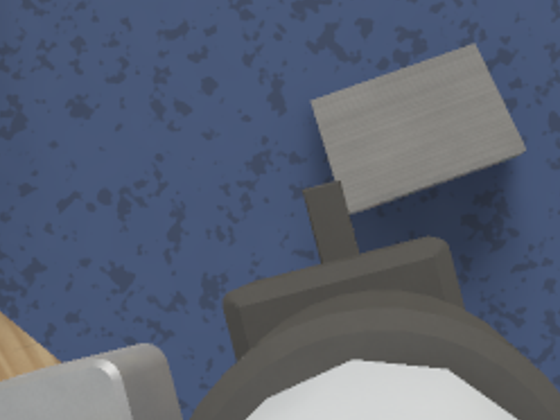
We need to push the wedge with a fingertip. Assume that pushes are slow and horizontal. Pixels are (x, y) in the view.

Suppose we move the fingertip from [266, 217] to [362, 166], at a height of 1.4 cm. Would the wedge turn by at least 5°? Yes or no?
No
